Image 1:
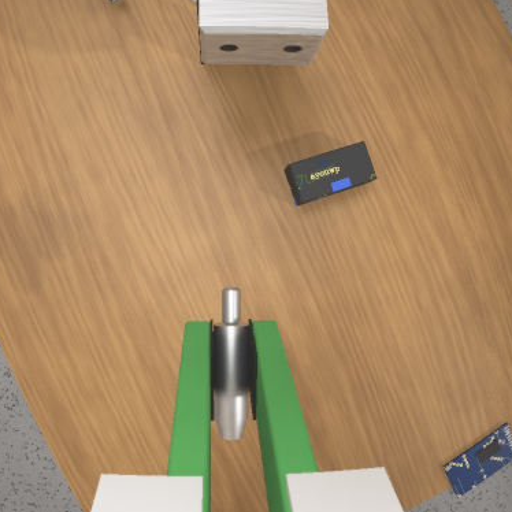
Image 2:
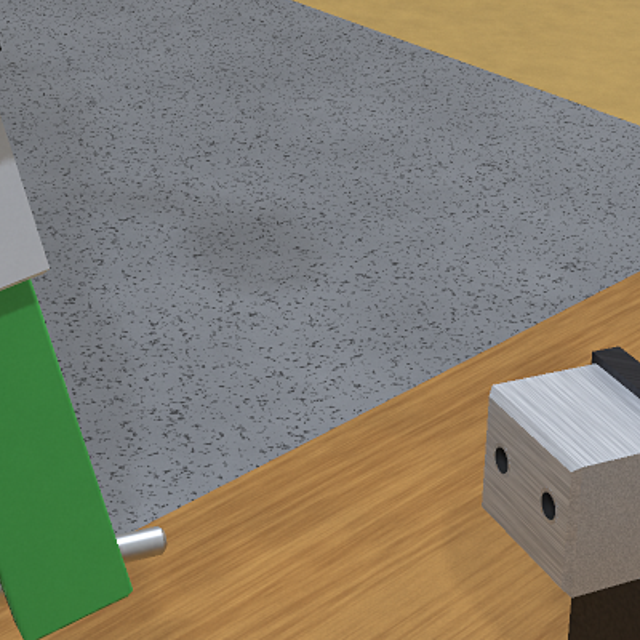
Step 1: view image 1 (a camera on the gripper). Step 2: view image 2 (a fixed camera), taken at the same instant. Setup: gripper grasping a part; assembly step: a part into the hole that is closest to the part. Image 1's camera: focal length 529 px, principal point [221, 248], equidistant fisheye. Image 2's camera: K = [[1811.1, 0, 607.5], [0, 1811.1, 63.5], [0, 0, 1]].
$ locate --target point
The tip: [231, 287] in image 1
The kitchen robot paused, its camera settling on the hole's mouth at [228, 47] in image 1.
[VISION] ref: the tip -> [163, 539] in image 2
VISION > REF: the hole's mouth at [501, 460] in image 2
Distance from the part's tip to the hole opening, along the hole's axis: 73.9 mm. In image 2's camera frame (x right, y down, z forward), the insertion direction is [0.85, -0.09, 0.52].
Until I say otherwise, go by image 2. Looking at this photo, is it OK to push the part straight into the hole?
Yes. It's lined up and straight, so push it straight in.
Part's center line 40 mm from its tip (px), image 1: [231, 417]
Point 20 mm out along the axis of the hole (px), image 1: [229, 108]
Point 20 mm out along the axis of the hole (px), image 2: [417, 480]
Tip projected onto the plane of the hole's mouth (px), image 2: [501, 460]
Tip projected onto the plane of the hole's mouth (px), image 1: [228, 47]
